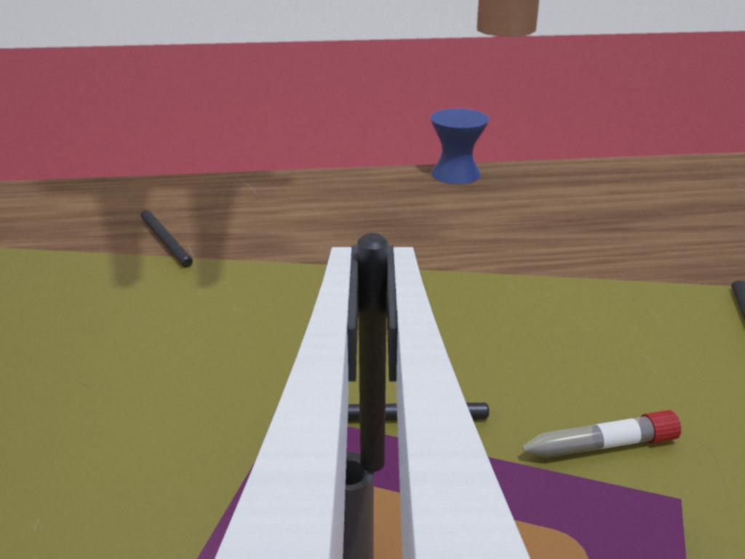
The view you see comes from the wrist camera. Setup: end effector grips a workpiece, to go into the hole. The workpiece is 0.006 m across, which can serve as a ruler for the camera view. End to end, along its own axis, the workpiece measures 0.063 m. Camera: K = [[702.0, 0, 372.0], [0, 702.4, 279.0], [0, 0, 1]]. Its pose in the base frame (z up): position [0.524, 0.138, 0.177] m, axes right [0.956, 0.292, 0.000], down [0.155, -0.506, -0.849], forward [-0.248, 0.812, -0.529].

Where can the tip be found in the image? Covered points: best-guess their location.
(372, 465)
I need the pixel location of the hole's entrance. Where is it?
(348, 470)
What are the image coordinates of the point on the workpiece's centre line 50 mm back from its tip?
(372, 294)
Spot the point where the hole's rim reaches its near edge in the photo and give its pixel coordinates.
(348, 483)
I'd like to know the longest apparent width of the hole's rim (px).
32 px
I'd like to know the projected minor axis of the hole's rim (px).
24 px
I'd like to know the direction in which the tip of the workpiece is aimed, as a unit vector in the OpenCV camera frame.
[0.00, 0.85, 0.53]
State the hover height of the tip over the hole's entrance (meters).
0.0001 m
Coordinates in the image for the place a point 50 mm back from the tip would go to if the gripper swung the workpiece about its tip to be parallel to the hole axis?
(372, 294)
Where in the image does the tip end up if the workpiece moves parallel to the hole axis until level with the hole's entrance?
(372, 465)
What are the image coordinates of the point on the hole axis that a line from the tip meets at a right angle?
(348, 470)
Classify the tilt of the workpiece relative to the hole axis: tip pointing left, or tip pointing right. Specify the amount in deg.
0°
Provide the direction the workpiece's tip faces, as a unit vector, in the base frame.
[0.00, 0.00, -1.00]
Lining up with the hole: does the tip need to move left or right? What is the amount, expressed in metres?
left, 0.0058 m
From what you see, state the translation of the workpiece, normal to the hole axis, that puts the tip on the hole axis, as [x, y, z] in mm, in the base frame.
[-5.0, -3.2, 0.0]
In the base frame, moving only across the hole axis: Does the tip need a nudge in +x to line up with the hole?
no
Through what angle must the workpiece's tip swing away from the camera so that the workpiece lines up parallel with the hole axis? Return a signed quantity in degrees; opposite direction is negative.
0
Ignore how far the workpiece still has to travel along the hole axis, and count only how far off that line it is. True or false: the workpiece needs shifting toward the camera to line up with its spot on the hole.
True
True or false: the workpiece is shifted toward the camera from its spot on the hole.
False
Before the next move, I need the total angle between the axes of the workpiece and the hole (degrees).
0°
